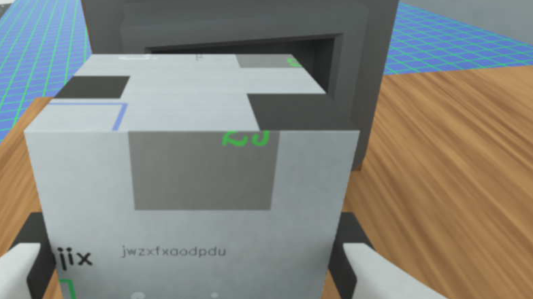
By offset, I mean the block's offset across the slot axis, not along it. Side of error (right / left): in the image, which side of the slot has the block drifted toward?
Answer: Left

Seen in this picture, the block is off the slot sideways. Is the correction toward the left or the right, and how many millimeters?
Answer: Toward the right, 18.5 mm

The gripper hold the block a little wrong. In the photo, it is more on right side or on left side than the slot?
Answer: Left side

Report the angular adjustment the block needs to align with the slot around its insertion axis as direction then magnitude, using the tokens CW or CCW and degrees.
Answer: CCW 4

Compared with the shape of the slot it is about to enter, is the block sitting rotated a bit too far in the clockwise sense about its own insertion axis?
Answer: Yes

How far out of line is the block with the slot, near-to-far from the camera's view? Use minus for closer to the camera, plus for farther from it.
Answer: -4.4 mm

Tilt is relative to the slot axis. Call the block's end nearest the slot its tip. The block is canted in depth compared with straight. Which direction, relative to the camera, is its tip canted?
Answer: Away from the camera

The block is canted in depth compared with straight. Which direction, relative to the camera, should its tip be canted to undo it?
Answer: Toward the camera
